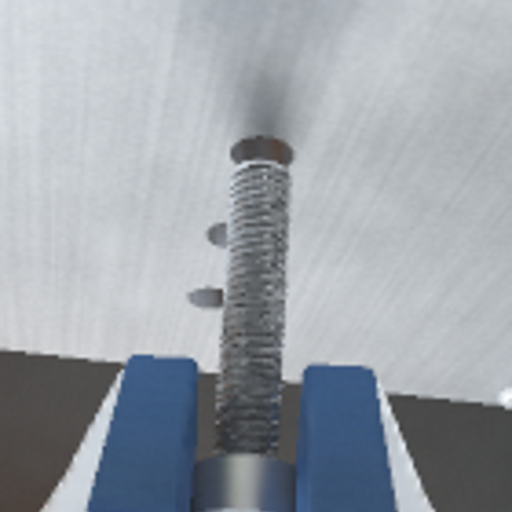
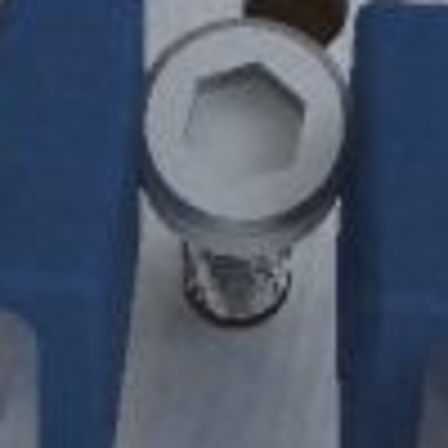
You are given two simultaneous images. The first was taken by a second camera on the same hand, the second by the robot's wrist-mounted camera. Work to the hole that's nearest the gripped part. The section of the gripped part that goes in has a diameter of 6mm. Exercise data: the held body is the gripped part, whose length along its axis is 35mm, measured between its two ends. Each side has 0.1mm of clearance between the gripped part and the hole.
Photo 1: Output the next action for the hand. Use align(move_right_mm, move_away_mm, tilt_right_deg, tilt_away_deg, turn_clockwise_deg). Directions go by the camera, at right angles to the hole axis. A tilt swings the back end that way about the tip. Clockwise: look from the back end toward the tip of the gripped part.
align(0.0, -0.1, 0, 0, 0)
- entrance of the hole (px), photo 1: [262, 154]
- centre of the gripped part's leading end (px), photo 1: [261, 175]
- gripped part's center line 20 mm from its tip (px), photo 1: [250, 369]
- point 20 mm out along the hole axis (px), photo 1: [251, 346]
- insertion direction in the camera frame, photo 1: [0.06, -0.96, 0.28]
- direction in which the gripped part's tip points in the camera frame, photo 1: [0.06, -0.96, 0.28]
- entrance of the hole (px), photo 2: [236, 275]
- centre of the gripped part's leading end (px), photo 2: [236, 268]
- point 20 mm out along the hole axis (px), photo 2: [240, 206]
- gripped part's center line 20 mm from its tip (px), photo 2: [240, 196]
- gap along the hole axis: 2.2 mm
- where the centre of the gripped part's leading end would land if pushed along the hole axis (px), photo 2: [236, 274]
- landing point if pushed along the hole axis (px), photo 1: [262, 155]
